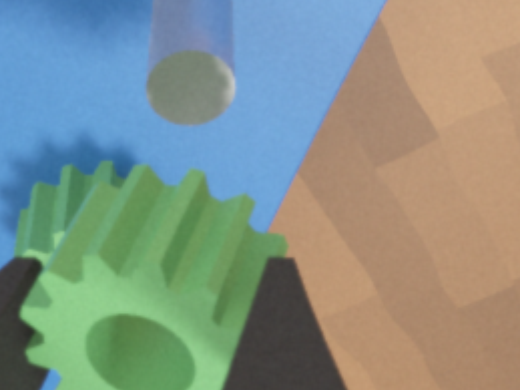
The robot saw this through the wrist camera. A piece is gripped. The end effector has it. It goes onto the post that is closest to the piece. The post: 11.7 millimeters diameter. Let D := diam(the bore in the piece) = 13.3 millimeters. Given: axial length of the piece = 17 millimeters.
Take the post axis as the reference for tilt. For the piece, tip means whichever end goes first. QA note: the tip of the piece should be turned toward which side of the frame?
Left
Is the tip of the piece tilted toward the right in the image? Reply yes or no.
yes
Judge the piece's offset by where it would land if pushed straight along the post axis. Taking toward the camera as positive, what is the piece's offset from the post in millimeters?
-14 mm
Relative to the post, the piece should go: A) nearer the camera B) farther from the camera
A
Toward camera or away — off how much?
14 mm away from the camera.
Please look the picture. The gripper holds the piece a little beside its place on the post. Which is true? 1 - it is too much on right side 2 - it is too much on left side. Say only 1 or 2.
2
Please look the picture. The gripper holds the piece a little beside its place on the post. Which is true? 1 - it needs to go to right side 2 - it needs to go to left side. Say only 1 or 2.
1
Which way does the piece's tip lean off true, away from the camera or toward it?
Away
